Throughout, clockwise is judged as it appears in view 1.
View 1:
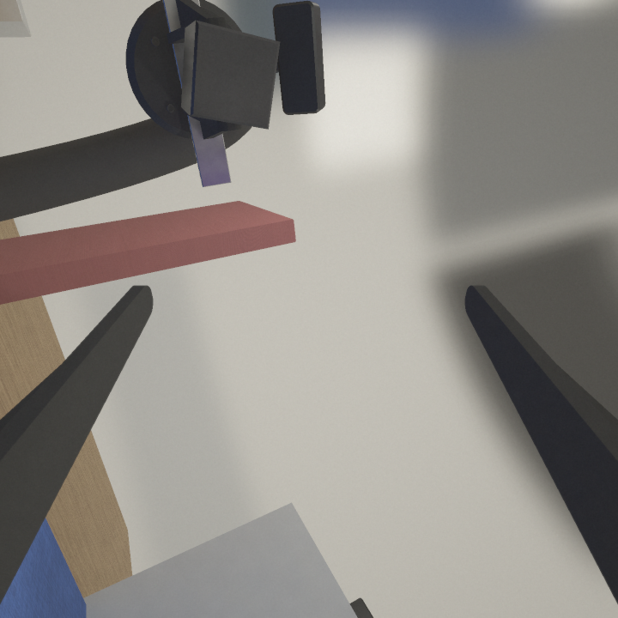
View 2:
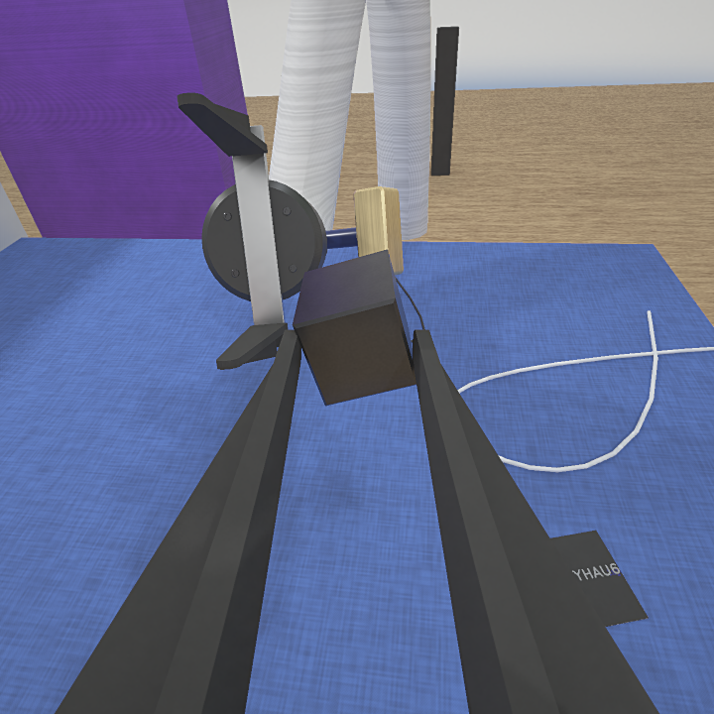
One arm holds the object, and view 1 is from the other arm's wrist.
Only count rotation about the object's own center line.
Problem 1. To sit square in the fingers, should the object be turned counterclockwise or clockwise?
counterclockwise

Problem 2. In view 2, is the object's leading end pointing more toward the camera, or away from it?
away
